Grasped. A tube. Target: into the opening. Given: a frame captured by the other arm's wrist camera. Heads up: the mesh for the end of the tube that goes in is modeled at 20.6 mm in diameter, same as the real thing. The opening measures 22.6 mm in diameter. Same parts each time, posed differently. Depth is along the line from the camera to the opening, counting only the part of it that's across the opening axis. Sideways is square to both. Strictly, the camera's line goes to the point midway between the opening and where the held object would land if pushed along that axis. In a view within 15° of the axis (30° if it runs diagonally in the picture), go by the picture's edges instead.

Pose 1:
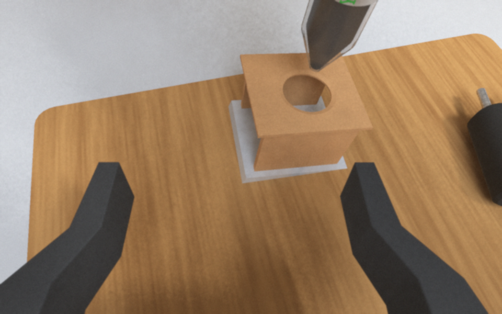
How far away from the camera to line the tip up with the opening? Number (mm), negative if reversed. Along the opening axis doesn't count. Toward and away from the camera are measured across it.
3.1
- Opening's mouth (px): [307, 91]
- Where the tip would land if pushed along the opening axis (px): [304, 95]

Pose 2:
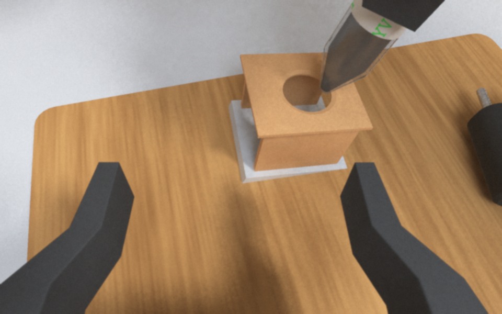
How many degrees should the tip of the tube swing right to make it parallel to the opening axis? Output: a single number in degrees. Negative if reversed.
10
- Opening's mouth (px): [307, 91]
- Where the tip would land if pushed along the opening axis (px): [321, 95]

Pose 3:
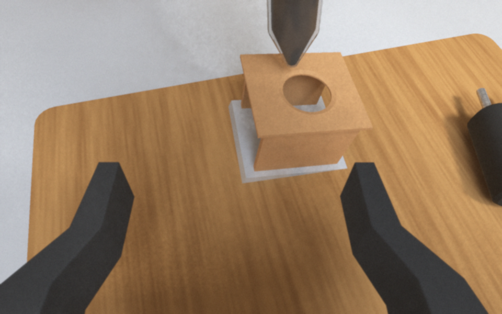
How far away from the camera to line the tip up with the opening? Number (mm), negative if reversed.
-5.4
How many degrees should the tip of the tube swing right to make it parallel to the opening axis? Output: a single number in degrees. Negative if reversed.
-11
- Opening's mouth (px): [307, 91]
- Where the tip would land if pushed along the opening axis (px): [288, 75]

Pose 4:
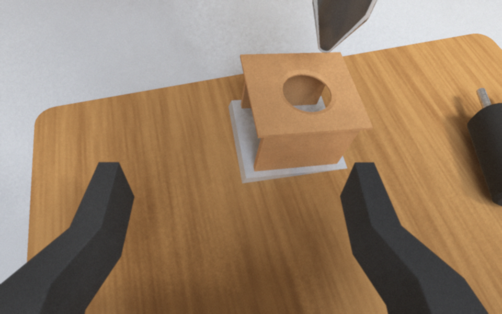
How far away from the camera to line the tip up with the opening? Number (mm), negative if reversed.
0.0
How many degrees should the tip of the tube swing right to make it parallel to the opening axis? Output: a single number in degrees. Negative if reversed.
0
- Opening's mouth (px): [307, 91]
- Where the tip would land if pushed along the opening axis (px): [307, 91]
